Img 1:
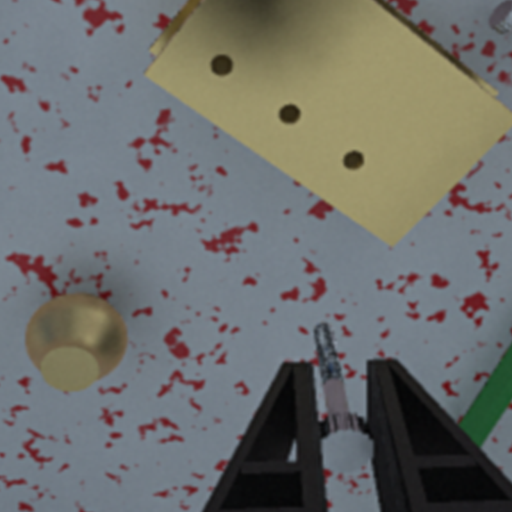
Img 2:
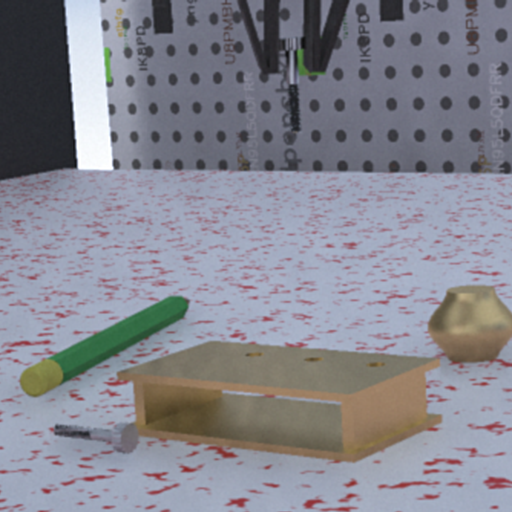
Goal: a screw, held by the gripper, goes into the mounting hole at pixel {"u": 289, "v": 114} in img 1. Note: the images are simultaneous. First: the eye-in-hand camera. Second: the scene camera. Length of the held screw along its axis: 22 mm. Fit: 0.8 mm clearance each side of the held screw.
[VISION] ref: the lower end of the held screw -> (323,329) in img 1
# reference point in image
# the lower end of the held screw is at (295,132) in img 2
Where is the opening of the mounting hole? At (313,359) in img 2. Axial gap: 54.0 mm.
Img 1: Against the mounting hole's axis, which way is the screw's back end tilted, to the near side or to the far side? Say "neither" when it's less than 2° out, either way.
neither
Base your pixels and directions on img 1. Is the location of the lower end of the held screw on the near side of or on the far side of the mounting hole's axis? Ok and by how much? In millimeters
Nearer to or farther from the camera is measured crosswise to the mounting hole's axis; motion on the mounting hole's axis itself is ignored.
9.9 mm to the far side
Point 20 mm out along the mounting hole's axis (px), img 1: (299,160)
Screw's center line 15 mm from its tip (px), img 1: (337,406)
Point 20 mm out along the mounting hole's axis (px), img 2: (309,277)
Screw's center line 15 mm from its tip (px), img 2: (292,69)
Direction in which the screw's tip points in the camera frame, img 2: [0.08, 0.97, 0.22]
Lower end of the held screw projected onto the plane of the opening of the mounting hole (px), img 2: (307,351)
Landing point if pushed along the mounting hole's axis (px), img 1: (291,158)
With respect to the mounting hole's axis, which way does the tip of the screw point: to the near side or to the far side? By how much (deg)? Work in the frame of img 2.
0°
